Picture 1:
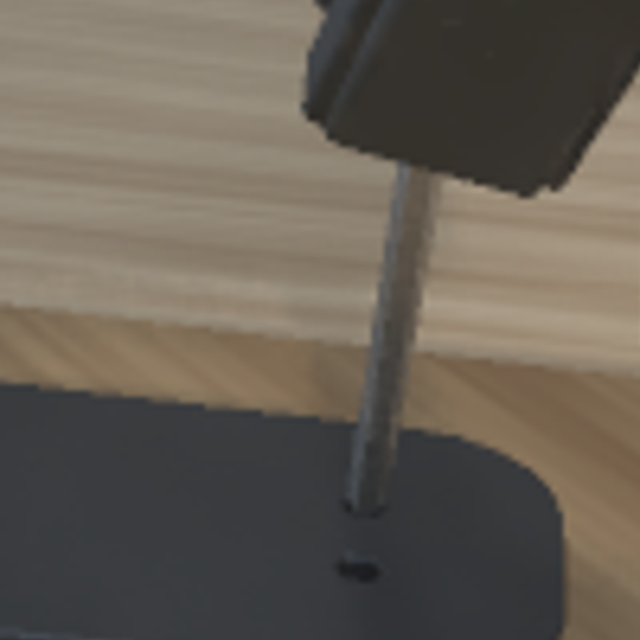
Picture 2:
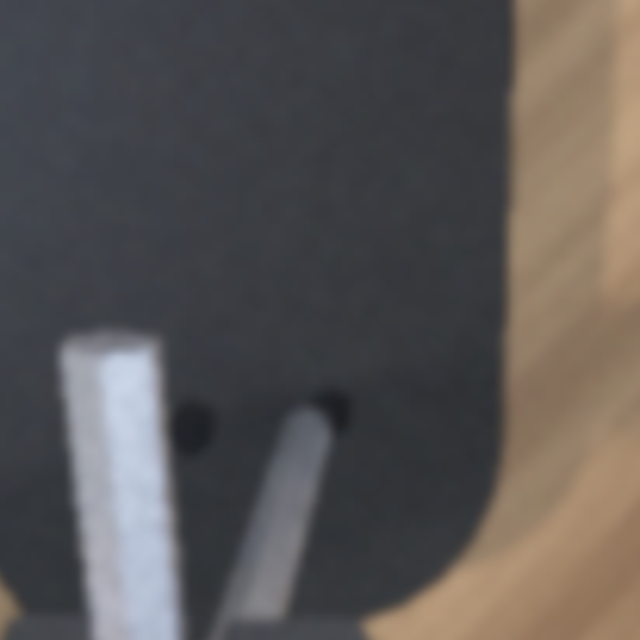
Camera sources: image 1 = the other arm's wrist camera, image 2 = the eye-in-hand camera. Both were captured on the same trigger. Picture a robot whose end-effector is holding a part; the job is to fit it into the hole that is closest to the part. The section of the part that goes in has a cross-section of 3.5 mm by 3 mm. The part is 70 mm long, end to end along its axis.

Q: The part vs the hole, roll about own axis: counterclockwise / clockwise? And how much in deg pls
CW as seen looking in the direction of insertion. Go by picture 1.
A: Can't tell exactly from this view: somewhere between 15° clockwise and 20° counterclockwise. I'd look again from closer, or from another side.
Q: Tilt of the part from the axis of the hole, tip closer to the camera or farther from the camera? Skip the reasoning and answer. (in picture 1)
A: farther
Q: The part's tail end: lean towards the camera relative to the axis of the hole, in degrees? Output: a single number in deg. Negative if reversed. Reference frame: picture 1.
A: 29
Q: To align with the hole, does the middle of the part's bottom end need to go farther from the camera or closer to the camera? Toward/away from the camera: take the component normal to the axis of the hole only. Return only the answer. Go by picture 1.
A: farther
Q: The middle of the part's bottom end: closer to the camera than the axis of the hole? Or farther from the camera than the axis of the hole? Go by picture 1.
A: closer
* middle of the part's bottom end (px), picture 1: [366, 498]
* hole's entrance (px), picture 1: [364, 504]
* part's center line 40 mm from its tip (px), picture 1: [414, 210]
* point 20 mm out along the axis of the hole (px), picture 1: [389, 299]
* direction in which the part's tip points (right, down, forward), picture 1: [-0.06, 0.43, 0.90]
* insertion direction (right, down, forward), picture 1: [-0.09, 0.81, 0.59]
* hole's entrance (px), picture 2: [330, 416]
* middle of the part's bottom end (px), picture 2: [307, 427]
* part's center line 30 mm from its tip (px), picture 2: [265, 571]
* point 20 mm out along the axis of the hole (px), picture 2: [448, 490]
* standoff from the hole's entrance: 2 mm
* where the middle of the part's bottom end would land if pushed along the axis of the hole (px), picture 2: [296, 420]
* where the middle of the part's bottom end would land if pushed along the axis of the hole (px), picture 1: [363, 520]
